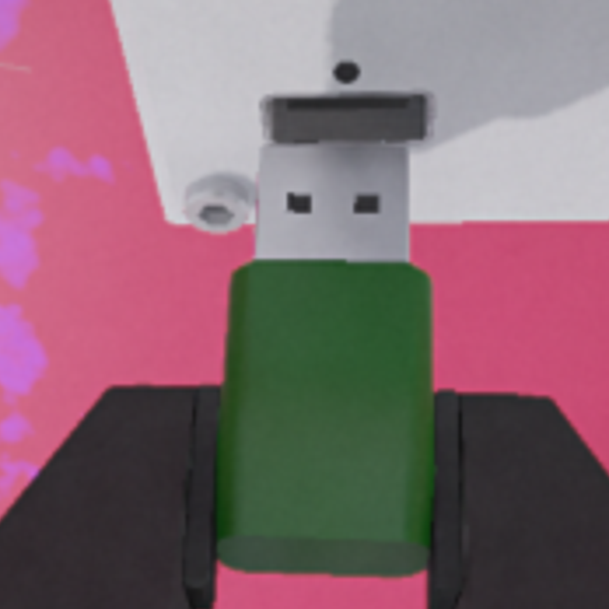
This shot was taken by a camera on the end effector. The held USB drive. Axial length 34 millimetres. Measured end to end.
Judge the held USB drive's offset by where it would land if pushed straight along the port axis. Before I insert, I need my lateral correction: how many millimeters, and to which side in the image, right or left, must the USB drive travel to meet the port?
1.0 mm, right
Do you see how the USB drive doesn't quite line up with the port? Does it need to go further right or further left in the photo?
It needs to go further right.
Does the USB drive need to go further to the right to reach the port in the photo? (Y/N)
Y
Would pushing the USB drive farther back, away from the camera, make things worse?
Yes
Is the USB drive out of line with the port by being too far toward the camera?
No
